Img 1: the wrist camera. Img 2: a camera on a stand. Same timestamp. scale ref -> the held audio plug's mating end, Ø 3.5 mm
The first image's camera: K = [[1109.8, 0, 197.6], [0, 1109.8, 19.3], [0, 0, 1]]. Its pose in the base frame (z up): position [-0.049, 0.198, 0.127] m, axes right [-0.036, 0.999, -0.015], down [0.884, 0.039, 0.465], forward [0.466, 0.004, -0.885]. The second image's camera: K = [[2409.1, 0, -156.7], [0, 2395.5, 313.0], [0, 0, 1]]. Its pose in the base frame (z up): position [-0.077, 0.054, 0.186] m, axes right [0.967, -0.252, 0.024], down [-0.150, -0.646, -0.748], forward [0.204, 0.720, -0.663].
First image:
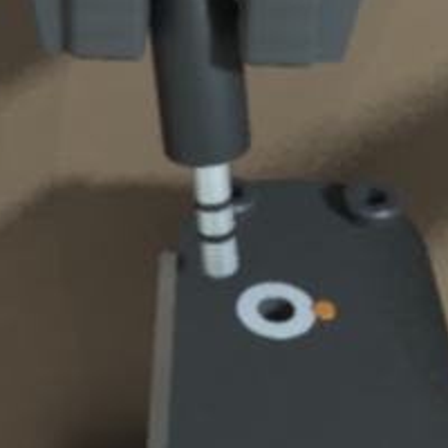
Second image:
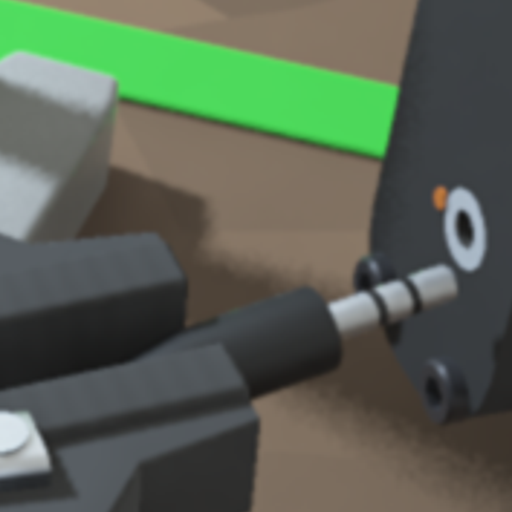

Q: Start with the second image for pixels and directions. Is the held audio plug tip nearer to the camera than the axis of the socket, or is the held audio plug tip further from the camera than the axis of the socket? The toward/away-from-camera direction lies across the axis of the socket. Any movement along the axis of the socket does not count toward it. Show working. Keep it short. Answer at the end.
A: The second image: tip at (451, 281), socket at (464, 229)
The first image: tip at (220, 270), socket at (276, 309)
Let g be the gap along the axis, d the offset away from the second image's camera, and s the offset downward in the second image
s ≈ 4.6 mm
In the second image it looks 2.0 mm out along the axis: 0.9 g + 0.44 d = 2.0
In the first image it looks -5.8 mm across the axis (right is positive): 0.64 d - 0.76 s = -5.8
Solving: g = 4.0 mm, d = -3.6 mm
Final answer: Nearer
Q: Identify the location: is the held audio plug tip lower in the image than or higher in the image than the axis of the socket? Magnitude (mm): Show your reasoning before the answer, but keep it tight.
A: Tip at (451, 281), socket at (464, 229)
Gap along the axis ≈ 3.9 mm
Pushed straight in, it lands at (489, 275)
Its miss has a component of 49.4 px toward the bottom of the picture
Scale that way ≈ 10.63 px/mm
Offset = 49.4 / 10.63 = 4.6 mm
Final answer: Lower, 4.6 mm
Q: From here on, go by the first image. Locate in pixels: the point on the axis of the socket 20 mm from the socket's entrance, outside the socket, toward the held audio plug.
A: (291, 143)
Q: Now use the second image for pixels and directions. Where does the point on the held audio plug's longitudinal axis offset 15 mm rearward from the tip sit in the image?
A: (308, 332)
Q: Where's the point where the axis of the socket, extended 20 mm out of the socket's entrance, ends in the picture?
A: (267, 259)
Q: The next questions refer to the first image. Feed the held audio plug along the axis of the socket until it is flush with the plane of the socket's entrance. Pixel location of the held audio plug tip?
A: (218, 301)
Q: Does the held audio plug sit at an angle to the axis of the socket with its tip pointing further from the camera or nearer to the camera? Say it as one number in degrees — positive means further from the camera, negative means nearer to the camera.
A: -5
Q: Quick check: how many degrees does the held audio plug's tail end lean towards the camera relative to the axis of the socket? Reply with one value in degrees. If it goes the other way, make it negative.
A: -5
